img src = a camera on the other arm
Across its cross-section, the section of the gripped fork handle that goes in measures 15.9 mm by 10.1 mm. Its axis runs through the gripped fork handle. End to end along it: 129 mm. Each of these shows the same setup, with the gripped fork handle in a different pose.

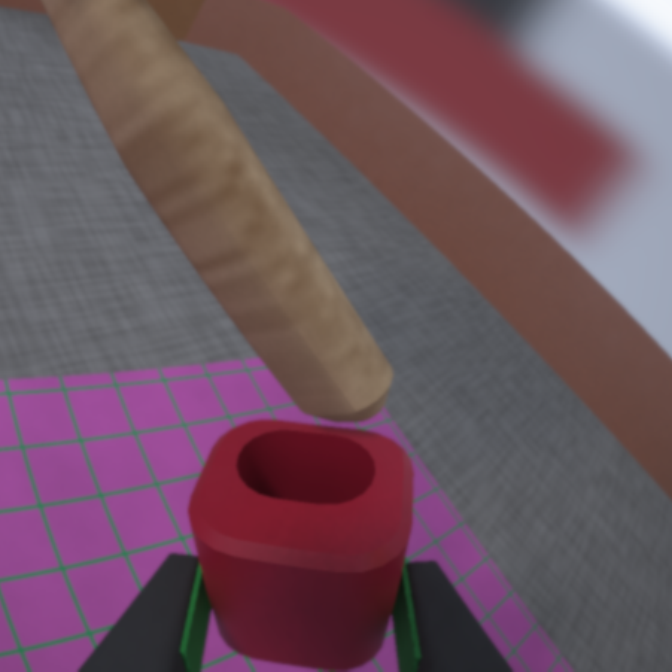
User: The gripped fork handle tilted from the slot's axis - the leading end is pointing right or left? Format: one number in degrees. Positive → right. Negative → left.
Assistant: 31.6
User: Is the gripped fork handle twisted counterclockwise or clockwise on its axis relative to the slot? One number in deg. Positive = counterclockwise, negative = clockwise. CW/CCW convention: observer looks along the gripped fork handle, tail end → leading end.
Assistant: -20.4
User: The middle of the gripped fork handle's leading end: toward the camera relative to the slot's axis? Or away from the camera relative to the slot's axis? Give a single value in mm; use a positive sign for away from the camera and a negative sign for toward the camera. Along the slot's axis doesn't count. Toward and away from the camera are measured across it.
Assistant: 7.2
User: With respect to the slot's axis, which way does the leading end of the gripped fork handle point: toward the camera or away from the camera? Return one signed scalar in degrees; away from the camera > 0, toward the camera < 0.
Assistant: -1.1
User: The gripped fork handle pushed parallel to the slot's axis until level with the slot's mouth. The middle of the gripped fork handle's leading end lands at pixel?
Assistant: [355, 432]

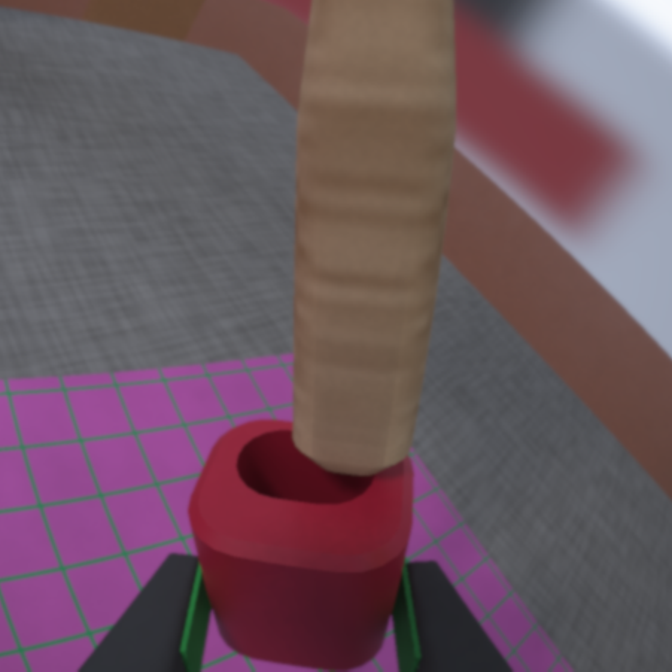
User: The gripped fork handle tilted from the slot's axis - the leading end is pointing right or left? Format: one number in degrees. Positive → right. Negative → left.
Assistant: -0.8
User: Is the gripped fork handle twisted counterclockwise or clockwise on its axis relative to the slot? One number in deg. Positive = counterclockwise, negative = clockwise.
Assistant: -1.2
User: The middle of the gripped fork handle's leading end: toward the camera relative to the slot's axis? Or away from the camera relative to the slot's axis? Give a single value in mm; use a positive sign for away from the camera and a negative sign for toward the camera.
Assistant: -0.3
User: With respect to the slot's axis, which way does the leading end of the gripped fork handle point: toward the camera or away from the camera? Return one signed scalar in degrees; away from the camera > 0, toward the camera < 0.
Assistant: -0.4
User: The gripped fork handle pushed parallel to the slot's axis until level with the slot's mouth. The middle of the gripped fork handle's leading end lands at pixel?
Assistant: [349, 468]

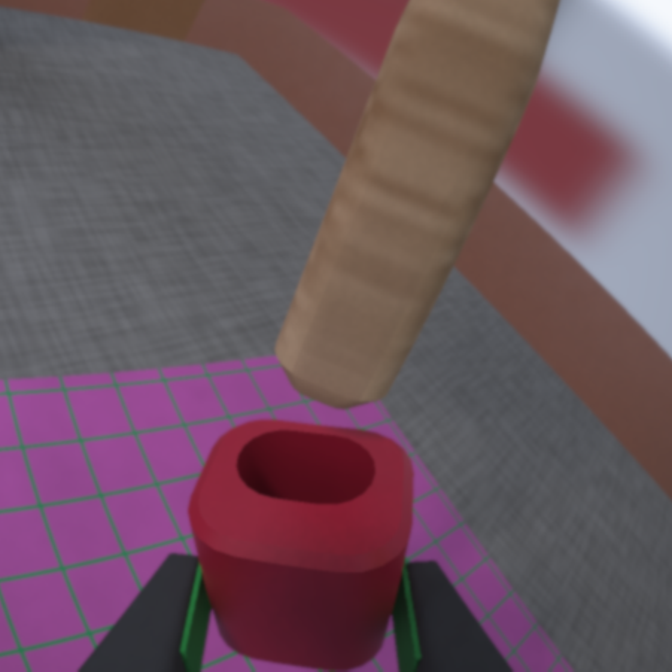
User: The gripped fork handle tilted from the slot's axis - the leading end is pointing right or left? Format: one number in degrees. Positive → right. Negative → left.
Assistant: -18.3
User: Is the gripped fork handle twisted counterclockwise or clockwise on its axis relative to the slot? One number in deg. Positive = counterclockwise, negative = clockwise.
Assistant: -4.2
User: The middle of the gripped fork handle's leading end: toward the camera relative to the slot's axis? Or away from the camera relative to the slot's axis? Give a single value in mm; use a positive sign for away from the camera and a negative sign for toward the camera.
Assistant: 3.6
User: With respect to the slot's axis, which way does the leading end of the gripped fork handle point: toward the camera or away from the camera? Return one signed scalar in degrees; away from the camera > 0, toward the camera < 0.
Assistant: 0.9
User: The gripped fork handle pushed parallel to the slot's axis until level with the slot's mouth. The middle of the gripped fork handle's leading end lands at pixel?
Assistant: [321, 447]

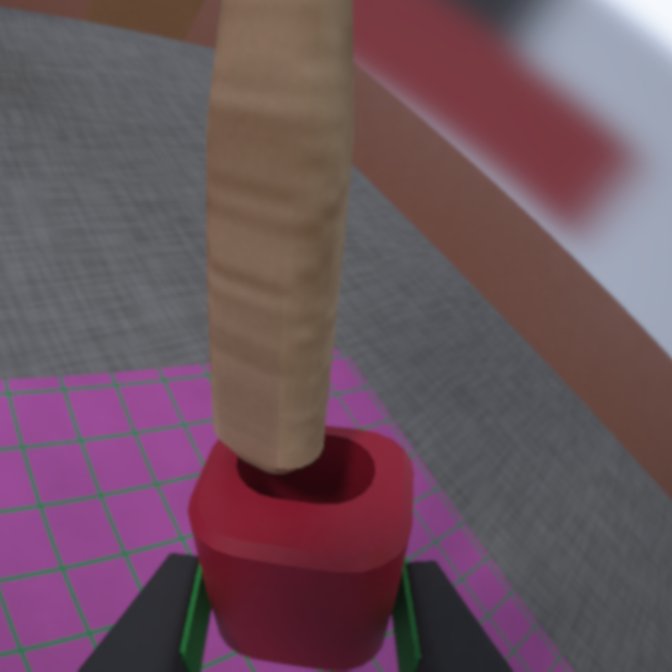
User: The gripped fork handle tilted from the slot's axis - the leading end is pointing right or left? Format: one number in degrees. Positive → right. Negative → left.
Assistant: -3.1
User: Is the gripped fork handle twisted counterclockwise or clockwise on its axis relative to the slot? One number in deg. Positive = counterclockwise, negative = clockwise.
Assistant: -20.4
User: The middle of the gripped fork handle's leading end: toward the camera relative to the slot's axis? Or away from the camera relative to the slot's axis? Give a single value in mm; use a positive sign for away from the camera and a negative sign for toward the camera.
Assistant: 1.5
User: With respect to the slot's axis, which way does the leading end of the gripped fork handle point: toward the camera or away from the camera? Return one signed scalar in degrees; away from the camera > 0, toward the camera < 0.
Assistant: 0.6
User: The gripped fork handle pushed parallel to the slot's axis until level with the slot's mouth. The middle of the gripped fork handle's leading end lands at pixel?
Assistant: [267, 458]

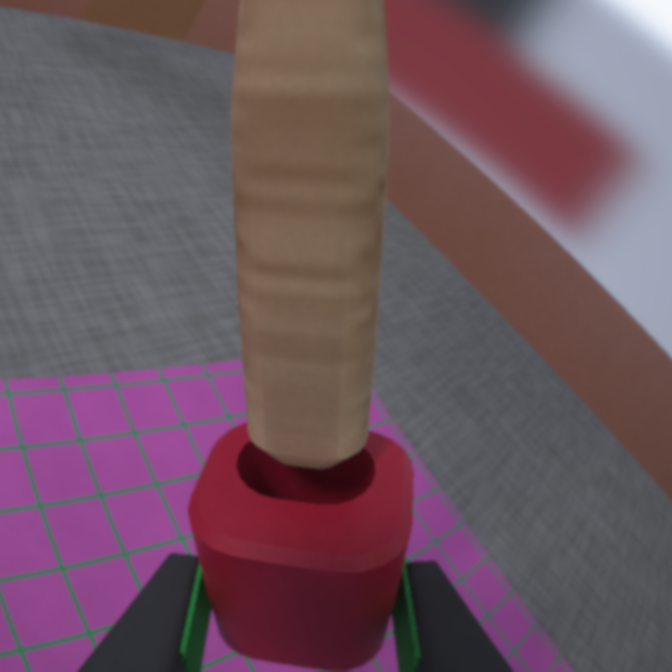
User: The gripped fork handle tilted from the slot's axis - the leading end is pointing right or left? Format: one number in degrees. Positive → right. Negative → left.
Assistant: 0.1
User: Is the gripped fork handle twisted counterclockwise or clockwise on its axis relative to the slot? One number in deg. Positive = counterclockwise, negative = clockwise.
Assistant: 0.0
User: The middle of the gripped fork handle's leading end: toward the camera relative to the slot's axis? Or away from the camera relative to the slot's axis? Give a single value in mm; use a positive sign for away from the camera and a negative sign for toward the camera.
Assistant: -0.1
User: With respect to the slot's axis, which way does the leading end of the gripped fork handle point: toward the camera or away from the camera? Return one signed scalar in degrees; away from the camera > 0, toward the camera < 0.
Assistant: 0.0
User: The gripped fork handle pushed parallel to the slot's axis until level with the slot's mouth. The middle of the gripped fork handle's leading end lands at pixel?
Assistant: [307, 465]

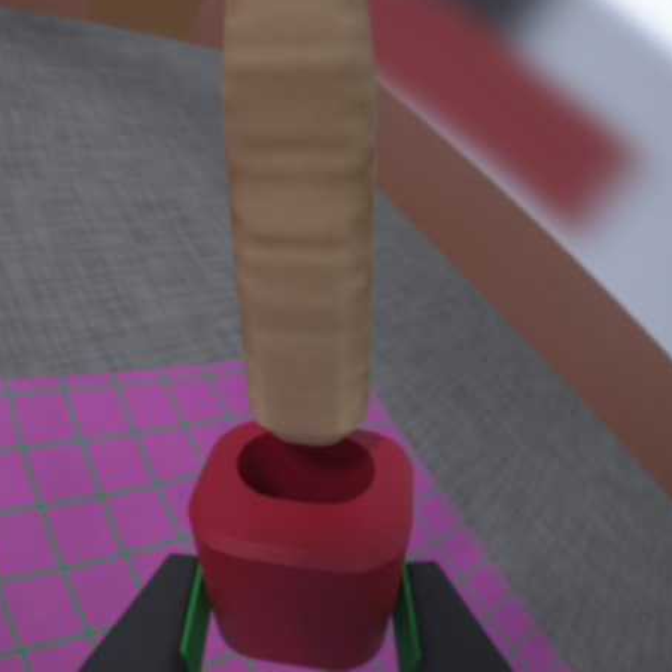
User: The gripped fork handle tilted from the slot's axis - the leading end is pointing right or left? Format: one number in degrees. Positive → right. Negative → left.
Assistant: 2.0
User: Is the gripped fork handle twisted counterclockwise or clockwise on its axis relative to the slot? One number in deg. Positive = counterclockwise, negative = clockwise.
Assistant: 0.9
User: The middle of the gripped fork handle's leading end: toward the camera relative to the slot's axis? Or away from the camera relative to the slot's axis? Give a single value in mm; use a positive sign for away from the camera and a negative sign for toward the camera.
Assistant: 1.9
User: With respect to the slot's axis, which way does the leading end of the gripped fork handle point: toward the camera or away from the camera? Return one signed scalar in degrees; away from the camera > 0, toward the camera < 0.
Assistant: -0.3
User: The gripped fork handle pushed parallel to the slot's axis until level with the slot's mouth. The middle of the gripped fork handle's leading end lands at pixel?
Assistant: [309, 455]

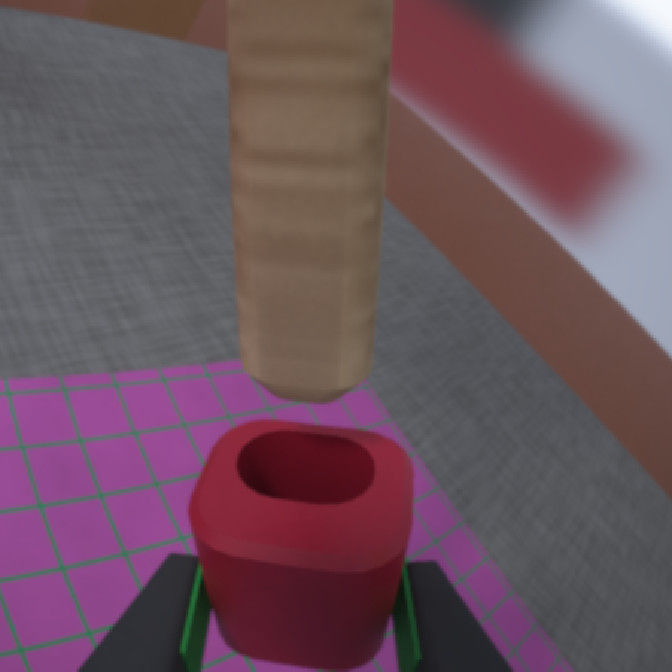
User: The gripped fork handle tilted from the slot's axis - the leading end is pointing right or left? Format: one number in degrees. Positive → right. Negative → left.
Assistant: 0.0
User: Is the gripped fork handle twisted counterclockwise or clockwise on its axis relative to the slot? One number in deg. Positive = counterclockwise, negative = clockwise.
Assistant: 0.0
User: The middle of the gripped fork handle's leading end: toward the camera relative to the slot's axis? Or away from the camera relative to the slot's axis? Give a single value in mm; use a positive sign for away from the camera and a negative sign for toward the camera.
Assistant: 0.0
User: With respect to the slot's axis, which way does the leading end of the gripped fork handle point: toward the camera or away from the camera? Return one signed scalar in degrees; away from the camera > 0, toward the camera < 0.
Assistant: 0.0
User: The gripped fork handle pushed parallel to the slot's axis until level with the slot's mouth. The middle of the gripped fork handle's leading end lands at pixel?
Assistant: [305, 465]
